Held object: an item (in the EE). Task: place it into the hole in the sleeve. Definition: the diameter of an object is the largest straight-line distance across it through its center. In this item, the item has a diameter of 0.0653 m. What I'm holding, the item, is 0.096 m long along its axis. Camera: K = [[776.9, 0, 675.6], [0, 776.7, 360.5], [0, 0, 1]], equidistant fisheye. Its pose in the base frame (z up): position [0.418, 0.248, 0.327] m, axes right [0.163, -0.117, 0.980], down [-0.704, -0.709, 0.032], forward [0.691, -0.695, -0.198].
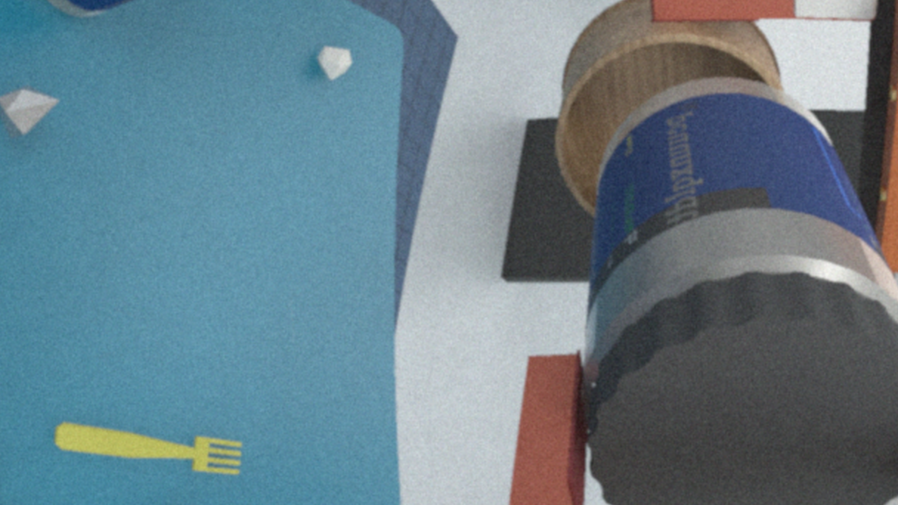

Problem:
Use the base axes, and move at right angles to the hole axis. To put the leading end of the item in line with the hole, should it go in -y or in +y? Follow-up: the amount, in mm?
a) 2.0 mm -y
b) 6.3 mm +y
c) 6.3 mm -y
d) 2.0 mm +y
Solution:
d
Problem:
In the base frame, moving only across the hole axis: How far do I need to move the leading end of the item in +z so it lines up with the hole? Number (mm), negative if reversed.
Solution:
-10.6
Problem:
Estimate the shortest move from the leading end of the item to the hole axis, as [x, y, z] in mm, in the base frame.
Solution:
[-2.1, 2.0, -10.6]
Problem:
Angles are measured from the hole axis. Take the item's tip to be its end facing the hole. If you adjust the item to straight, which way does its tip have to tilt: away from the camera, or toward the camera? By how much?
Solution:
Toward the camera, 2.6 degrees
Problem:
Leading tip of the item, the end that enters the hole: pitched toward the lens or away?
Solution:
Away
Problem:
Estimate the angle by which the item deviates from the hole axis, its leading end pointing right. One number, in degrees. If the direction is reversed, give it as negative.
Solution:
-0.8
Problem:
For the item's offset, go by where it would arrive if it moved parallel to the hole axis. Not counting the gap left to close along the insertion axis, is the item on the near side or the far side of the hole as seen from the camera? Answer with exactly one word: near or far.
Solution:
far
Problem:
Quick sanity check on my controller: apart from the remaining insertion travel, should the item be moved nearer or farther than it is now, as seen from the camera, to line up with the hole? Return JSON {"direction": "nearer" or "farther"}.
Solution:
{"direction": "nearer"}
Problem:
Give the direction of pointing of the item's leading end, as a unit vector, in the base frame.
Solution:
[0.98, -0.05, -0.21]
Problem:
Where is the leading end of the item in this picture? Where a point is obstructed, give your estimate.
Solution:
(718, 186)
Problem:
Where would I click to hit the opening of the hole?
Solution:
(675, 146)
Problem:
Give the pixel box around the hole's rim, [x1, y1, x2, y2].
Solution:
[562, 42, 786, 237]
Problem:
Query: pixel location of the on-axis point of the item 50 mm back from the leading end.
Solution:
(738, 296)
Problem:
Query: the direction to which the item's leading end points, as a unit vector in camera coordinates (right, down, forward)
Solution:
[-0.04, -0.66, 0.75]
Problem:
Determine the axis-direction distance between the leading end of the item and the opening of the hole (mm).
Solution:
22.1 mm
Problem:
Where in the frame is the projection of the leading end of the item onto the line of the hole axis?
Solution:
(678, 185)
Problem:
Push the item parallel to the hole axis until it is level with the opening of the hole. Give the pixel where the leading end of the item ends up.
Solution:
(712, 148)
